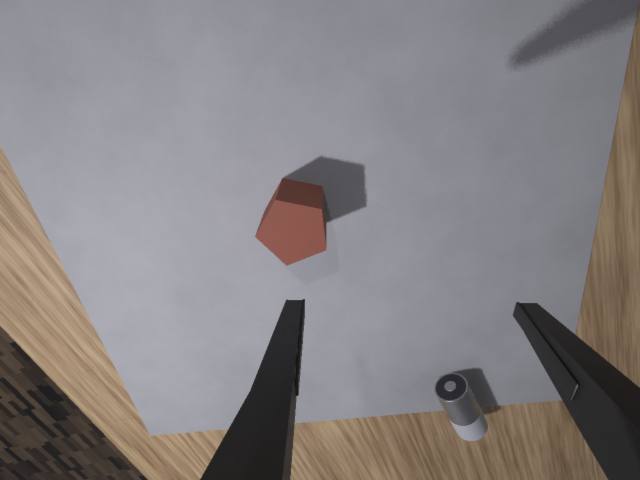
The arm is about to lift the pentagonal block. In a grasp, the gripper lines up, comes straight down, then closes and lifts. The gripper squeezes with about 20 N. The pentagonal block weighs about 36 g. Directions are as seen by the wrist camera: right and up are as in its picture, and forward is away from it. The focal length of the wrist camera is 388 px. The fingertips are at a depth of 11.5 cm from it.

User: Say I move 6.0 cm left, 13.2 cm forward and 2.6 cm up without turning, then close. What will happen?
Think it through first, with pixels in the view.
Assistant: Open fingertips: (219, 229) and (316, 230)
Their height above the table: 0.5 cm
Way in: a finger hits the pentagonal block at (316, 254).
Answer: A finger hits the pentagonal block on the way in.

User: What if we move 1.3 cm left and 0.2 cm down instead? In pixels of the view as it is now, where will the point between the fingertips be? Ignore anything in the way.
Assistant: (364, 313)

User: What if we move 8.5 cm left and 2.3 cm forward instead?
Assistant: (156, 295)
